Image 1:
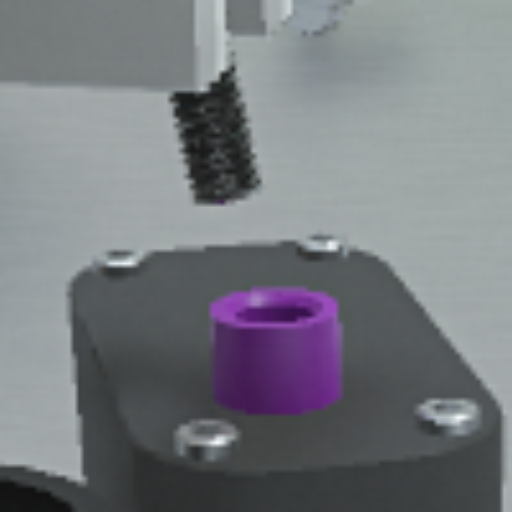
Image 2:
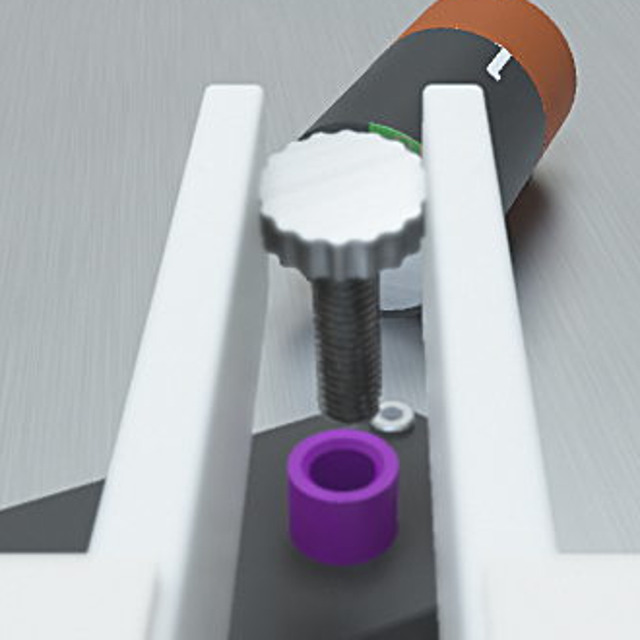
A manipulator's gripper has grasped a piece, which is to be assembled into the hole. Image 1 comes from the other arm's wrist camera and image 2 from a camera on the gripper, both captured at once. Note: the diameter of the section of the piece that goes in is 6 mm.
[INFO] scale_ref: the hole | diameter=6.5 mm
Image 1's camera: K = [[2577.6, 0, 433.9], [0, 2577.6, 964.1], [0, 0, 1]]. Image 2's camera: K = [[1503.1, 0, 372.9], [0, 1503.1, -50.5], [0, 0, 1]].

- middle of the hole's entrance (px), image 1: (274, 308)
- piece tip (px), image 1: (227, 195)
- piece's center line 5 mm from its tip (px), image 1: (213, 131)
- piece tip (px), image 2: (349, 404)
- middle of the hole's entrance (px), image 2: (342, 464)
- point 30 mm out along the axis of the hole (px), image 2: (340, 179)
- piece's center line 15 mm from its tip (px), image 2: (345, 277)
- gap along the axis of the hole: 9.0 mm
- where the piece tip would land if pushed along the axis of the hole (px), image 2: (350, 486)
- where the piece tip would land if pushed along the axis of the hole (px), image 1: (233, 308)
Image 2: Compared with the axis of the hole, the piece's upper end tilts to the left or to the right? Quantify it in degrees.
1.2 deg left
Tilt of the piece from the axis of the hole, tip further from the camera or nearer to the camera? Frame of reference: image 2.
further
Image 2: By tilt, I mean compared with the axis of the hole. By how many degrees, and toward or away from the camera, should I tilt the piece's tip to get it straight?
10.7 degrees, toward the camera.
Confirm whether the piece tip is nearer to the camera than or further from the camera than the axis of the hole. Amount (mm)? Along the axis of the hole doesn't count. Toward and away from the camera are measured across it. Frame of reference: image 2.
3.2 mm nearer
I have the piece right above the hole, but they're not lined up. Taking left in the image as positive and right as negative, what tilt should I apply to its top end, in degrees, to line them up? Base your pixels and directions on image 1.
-10.0°
